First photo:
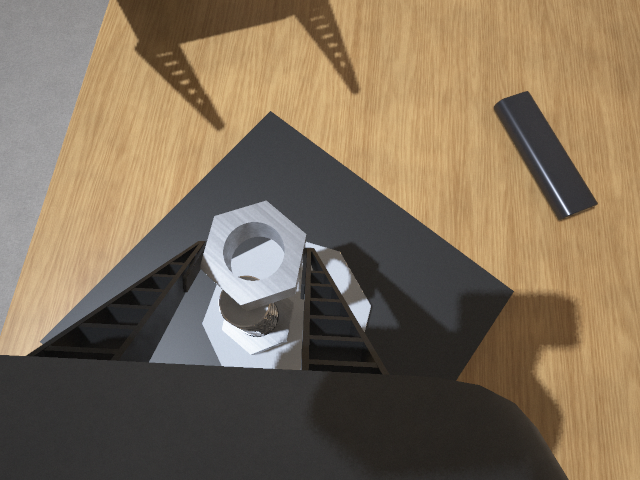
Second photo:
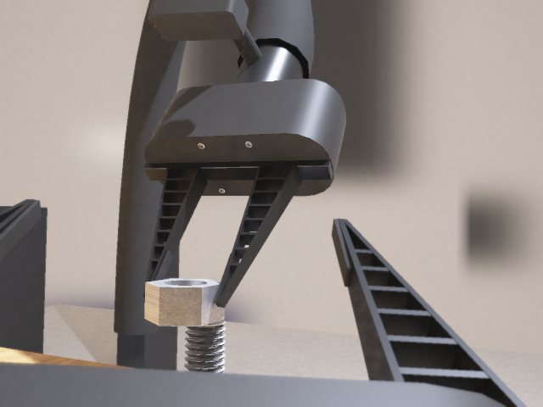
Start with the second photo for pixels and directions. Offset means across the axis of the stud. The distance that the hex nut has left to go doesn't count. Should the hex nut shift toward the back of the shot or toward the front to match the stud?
Toward the back

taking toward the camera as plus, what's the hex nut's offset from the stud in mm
+12.8 mm

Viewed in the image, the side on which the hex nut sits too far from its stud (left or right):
Left

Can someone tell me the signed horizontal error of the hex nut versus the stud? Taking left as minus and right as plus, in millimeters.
-12.1 mm

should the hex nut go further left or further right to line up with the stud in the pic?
further right
